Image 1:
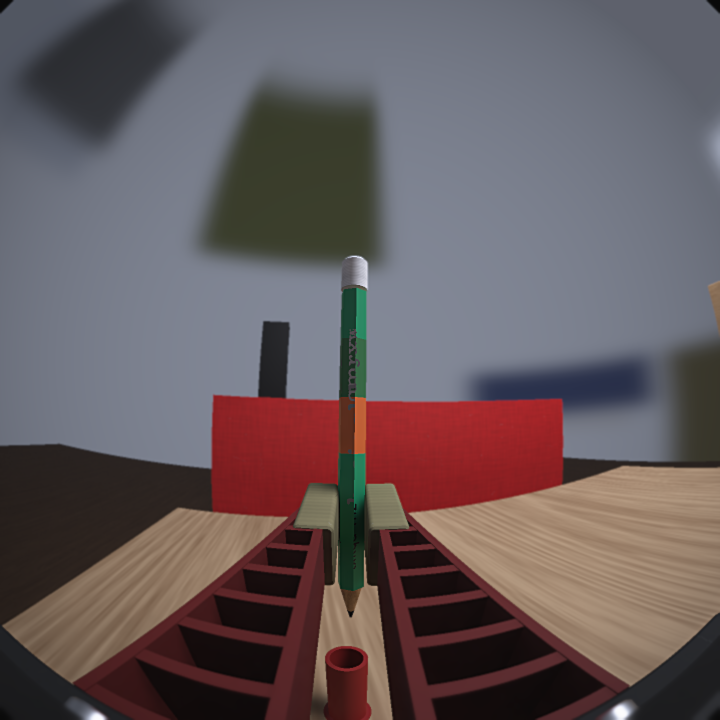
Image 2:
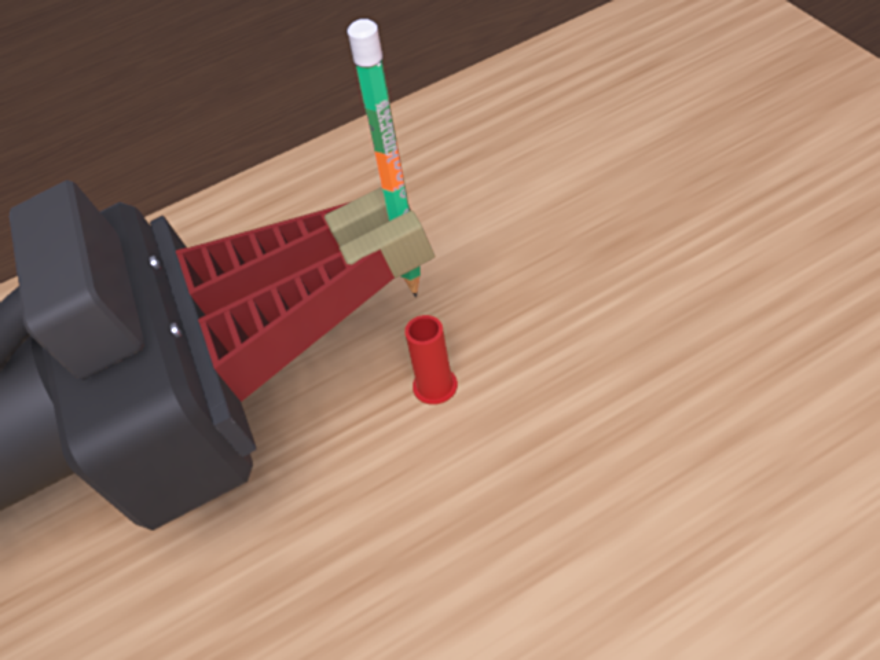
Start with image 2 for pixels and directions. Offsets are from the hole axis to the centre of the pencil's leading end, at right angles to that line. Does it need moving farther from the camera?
Yes.
